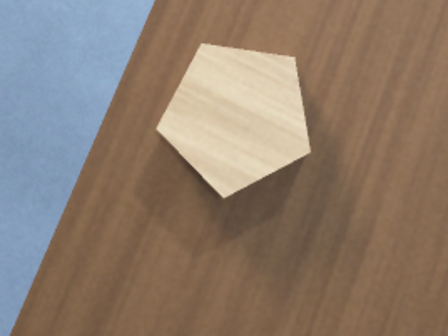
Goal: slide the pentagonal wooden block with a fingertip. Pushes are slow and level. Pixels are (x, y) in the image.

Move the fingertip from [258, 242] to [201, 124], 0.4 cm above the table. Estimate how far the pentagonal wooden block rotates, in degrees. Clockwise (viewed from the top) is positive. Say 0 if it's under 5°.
39
